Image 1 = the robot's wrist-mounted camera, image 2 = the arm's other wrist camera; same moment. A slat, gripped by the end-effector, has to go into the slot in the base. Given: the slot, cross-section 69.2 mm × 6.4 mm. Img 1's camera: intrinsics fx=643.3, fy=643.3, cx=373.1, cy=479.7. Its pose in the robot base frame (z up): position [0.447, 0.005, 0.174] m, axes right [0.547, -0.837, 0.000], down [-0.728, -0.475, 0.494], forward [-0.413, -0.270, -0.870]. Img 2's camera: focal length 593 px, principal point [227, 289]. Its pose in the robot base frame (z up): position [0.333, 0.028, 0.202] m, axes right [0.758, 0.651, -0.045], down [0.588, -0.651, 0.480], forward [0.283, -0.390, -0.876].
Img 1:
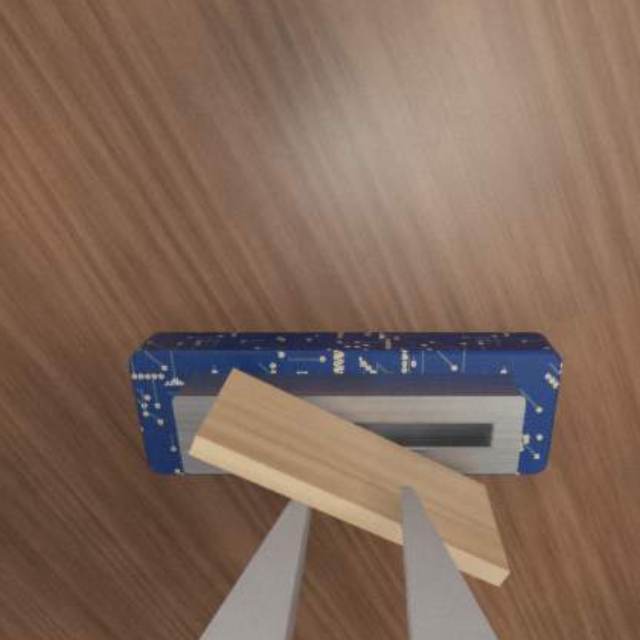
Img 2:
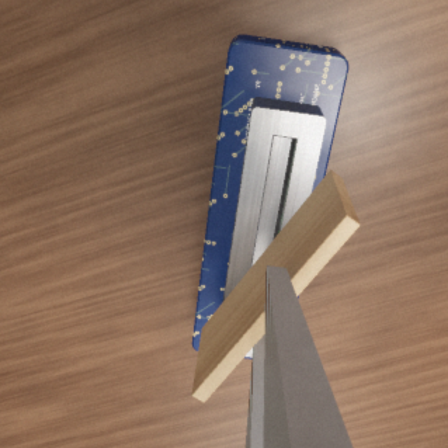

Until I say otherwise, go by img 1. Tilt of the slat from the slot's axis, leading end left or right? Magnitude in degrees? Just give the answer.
0°

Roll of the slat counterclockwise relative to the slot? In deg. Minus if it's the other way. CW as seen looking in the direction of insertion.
-27

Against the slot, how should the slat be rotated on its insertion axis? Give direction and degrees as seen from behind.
Anticlockwise 27°

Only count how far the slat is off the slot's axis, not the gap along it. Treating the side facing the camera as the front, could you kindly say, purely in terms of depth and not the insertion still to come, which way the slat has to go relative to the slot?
Toward the back

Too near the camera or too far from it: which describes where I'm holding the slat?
Too near the camera.

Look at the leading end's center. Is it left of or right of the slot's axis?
Right

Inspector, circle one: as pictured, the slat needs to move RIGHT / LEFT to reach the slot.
Left

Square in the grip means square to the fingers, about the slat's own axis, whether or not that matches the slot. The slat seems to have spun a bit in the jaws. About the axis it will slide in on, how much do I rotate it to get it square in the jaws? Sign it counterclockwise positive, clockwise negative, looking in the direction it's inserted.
27°

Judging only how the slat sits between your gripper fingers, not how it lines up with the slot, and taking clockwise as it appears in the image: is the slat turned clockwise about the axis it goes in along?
Yes

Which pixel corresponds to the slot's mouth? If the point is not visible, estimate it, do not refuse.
[349, 436]

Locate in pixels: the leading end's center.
[360, 436]

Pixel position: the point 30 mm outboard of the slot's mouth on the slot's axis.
[344, 500]

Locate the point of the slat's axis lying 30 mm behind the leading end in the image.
[358, 501]

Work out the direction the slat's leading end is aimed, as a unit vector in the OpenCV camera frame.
[0.00, -0.49, 0.87]

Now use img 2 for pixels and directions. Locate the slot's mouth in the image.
[265, 247]

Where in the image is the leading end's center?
[266, 258]

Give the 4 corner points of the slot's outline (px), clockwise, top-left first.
[274, 136], [296, 139], [258, 340], [239, 337]

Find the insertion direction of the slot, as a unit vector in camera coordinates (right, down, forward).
[0.04, -0.48, 0.88]

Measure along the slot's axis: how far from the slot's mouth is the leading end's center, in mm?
1.7 mm

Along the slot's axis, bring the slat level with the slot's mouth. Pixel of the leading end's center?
[266, 255]

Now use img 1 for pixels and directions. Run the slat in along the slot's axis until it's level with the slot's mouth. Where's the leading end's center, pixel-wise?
[361, 433]
